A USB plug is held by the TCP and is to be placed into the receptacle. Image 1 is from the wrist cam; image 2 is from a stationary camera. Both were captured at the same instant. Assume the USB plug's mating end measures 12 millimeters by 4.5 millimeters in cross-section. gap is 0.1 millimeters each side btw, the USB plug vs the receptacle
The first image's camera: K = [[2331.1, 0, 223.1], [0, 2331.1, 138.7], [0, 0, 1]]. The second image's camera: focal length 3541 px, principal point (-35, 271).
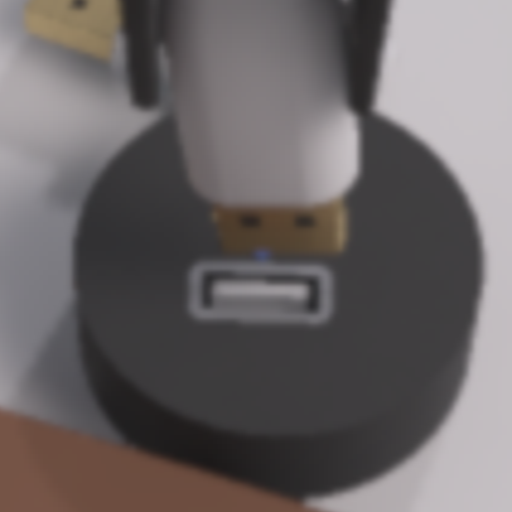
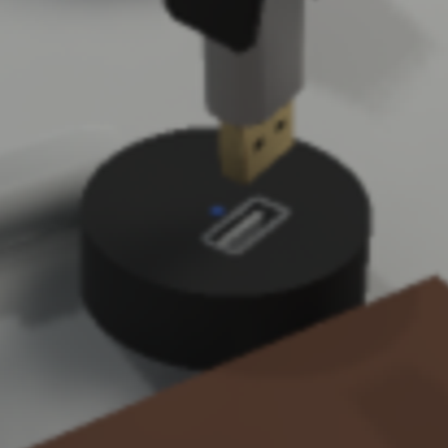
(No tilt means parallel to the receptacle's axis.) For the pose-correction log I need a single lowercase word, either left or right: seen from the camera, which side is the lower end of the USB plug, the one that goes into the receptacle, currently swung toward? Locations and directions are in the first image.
right

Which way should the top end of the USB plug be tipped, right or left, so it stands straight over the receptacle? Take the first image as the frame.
It should be tipped right.

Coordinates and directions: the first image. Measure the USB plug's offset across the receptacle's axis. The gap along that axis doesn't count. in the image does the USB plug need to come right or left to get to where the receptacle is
left
